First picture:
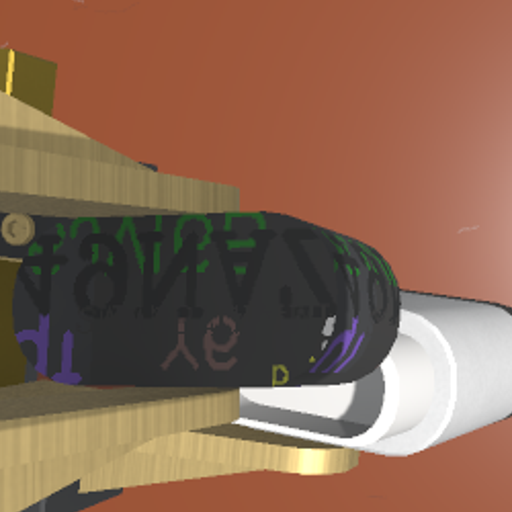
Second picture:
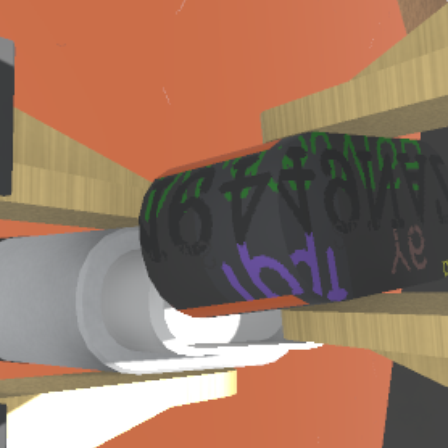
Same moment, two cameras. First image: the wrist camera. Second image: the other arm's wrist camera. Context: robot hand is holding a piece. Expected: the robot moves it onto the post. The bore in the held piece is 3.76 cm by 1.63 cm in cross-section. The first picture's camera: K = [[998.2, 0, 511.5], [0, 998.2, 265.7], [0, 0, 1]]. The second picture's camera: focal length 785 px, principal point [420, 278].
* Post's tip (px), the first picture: [281, 378]
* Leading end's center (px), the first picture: [257, 310]
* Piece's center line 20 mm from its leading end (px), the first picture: [179, 300]
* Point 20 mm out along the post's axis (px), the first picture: [189, 393]
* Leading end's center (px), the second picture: [255, 237]
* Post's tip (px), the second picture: [257, 300]
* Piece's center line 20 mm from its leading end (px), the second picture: [370, 215]
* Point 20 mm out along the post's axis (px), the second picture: [358, 301]
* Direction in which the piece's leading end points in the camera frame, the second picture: [-0.85, 0.11, 0.51]
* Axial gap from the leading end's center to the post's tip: 3 mm
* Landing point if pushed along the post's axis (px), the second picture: [241, 238]
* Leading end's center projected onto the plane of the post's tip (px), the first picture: [269, 310]
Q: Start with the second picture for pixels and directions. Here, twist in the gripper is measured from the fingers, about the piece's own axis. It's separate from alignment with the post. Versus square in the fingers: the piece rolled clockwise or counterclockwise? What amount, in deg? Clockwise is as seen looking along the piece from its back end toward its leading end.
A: 0 degrees
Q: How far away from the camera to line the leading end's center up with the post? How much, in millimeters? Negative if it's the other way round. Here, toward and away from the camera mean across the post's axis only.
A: 2
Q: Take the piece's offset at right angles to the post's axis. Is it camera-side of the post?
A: Yes.
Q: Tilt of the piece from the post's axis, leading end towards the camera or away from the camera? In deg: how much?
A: Towards, 7 degrees
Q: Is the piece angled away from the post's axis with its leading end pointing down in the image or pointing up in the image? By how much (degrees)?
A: Down, 6 degrees
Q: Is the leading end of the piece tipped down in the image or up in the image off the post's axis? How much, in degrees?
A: Down, 6 degrees
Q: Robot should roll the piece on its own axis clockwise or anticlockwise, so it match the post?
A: clockwise
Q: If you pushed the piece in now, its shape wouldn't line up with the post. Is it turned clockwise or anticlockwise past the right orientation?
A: It's turned anticlockwise past it.
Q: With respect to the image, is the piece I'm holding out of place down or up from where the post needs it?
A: up
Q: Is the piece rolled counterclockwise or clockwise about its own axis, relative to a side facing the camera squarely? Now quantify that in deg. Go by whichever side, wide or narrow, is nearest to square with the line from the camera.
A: Clockwise, 4 degrees
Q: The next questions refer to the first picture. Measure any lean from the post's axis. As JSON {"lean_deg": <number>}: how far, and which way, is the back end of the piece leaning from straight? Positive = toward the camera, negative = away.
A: {"lean_deg": 8}
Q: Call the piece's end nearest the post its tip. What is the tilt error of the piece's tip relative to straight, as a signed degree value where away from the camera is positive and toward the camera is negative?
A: +8°
